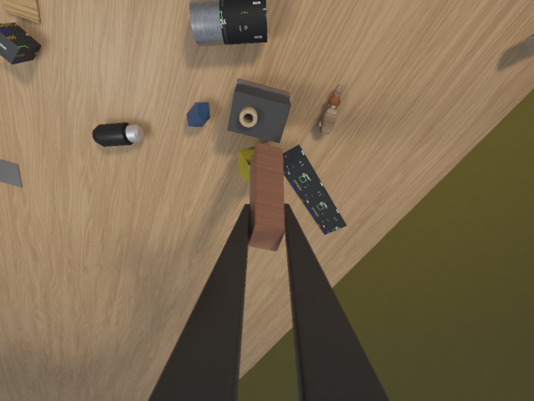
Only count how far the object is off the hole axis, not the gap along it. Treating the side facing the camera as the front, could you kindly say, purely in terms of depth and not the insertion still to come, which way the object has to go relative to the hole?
Toward the front
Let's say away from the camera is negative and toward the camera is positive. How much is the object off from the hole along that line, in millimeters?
-23 mm
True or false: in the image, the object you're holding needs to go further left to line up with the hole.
True
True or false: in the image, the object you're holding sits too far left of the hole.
False
